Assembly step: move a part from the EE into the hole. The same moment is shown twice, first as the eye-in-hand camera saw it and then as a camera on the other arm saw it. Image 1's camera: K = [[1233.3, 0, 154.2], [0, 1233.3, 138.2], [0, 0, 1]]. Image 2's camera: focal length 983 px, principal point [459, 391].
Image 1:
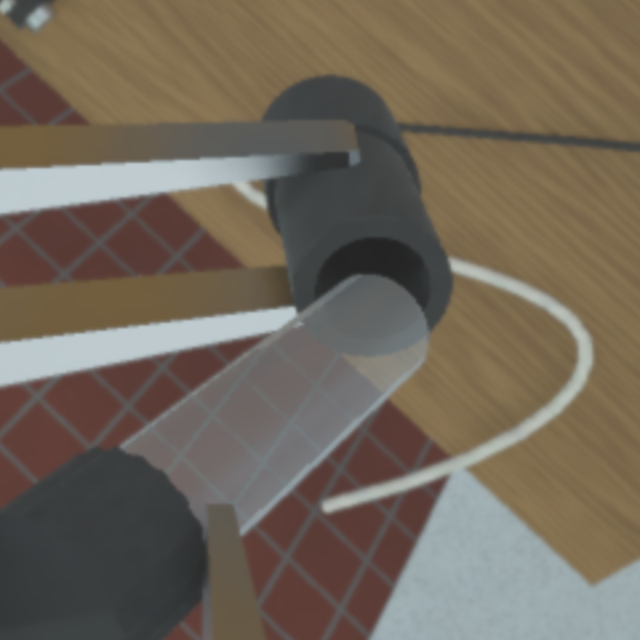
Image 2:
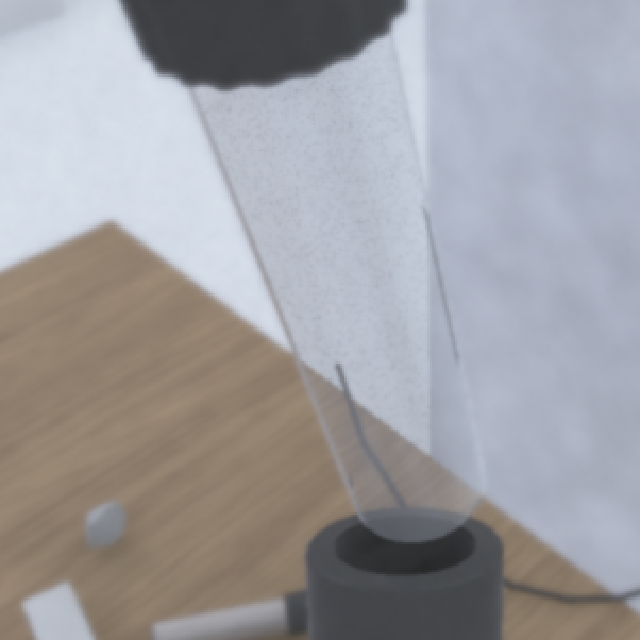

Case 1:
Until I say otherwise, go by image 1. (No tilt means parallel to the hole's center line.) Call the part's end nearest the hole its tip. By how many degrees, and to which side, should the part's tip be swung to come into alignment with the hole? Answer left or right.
31.2 degrees, left
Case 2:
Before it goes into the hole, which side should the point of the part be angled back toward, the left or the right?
It should be angled back toward the left.
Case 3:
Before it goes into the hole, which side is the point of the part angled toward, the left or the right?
It's angled toward the right.
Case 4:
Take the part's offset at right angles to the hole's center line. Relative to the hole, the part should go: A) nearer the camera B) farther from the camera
A
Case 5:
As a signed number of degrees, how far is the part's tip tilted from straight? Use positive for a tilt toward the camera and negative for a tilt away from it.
-15.8°
